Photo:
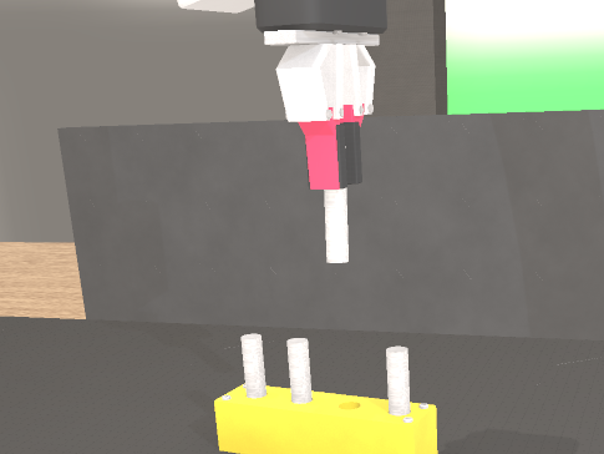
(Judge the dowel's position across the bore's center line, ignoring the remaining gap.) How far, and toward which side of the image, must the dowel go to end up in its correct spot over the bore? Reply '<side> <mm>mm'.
right 1.7mm
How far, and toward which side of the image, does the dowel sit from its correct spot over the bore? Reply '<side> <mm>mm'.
left 1.7mm
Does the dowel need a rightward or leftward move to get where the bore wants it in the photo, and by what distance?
Rightward, 1.7 mm
